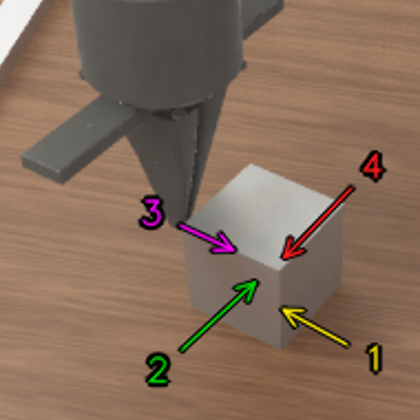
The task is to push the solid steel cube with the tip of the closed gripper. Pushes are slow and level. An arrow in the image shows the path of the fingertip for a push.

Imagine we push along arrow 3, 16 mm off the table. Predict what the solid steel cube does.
It slides along with almost no turn.

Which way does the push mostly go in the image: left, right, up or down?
right

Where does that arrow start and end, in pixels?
From [180, 225] to [232, 249]
